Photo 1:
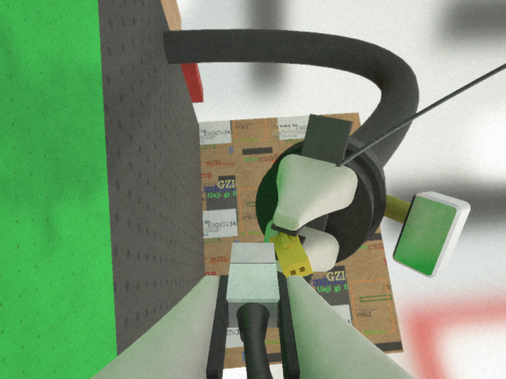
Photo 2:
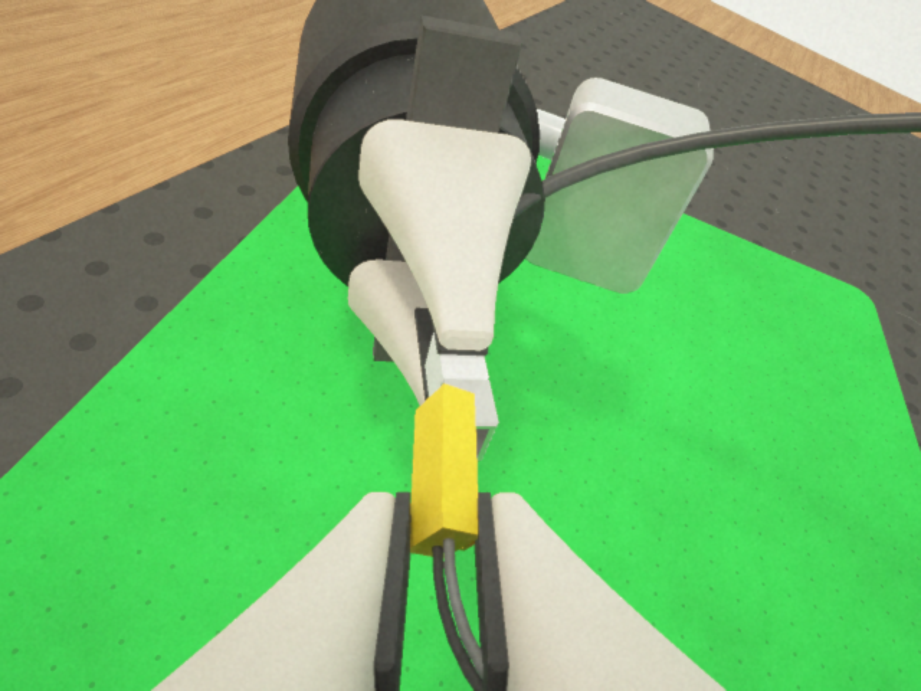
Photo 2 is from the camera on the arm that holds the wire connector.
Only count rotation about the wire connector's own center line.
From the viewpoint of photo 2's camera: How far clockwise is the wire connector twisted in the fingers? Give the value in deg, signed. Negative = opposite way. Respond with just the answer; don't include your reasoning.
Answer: 29.5
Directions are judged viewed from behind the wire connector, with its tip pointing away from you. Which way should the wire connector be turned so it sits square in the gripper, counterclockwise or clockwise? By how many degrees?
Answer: 29.5° counterclockwise
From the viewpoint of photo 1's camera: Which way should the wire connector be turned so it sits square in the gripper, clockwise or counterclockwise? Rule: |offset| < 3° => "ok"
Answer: Clockwise
